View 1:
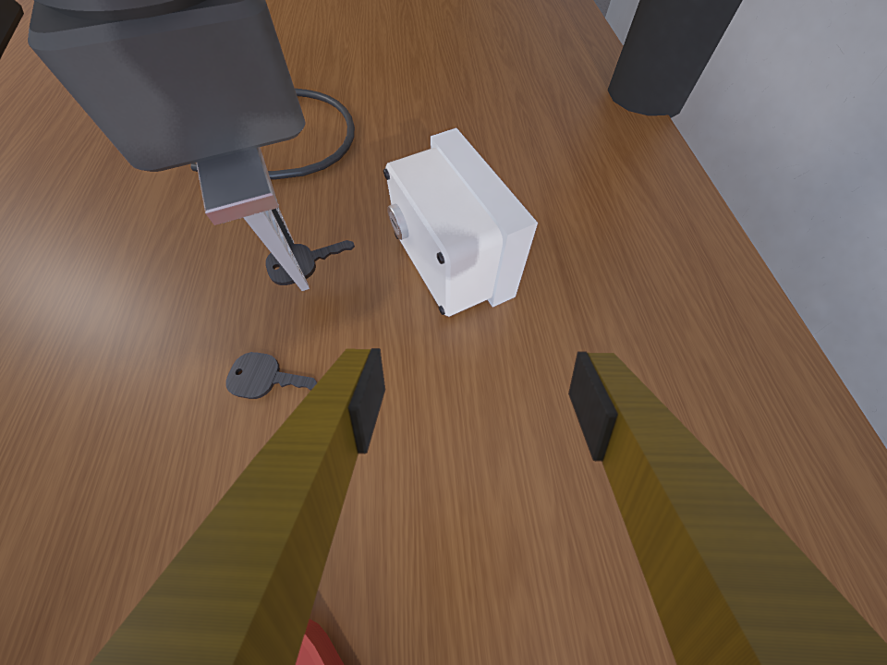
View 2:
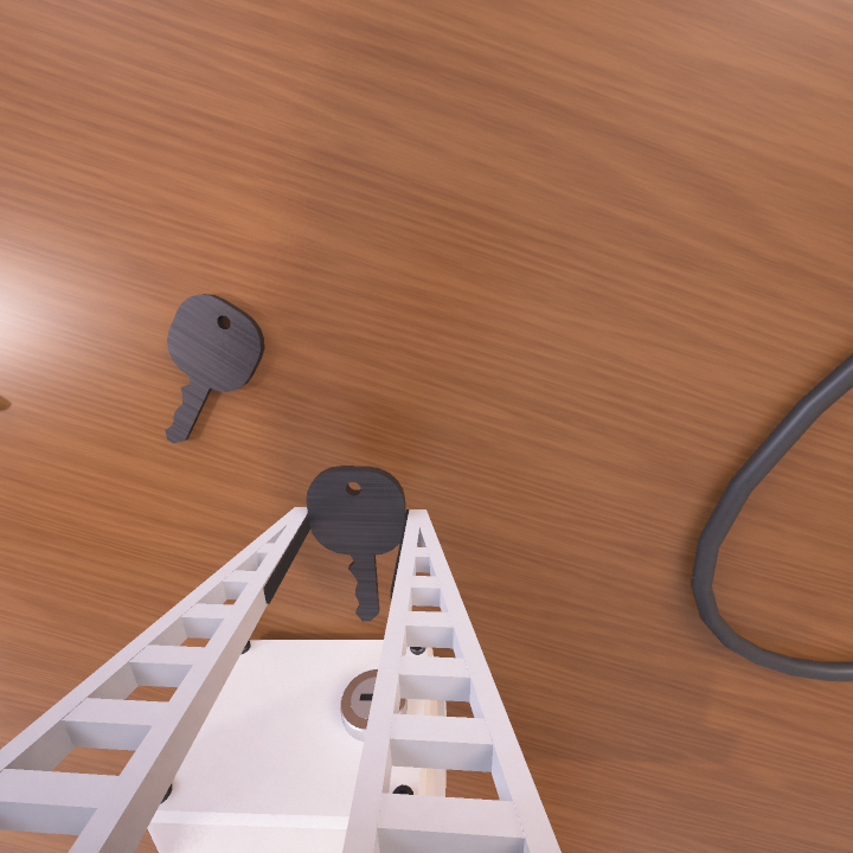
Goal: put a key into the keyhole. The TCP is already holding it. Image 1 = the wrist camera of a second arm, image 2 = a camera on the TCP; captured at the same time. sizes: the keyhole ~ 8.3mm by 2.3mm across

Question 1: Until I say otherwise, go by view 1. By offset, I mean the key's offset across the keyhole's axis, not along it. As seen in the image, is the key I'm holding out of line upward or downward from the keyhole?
downward

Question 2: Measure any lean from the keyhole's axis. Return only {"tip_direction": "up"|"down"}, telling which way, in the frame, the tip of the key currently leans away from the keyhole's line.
{"tip_direction": "down"}

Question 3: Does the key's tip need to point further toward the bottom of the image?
No

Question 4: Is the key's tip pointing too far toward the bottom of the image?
Yes

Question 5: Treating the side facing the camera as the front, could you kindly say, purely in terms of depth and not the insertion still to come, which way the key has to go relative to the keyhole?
Toward the front

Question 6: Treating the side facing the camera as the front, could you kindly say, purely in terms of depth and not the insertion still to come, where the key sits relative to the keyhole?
Behind it

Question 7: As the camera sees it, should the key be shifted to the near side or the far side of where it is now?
the near side
